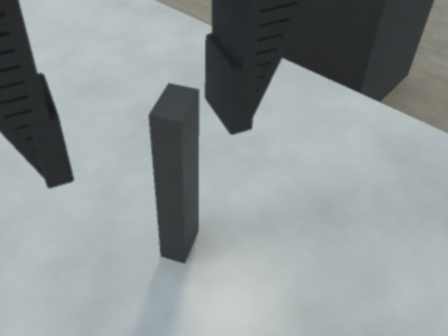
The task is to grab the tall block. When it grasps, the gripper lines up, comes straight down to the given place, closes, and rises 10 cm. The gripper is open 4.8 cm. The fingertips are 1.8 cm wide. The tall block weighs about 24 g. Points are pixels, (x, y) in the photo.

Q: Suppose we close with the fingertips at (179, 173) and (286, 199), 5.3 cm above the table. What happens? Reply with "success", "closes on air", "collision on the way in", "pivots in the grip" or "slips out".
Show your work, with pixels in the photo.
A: Way in: a finger hits the tall block at (182, 87).
Answer: collision on the way in
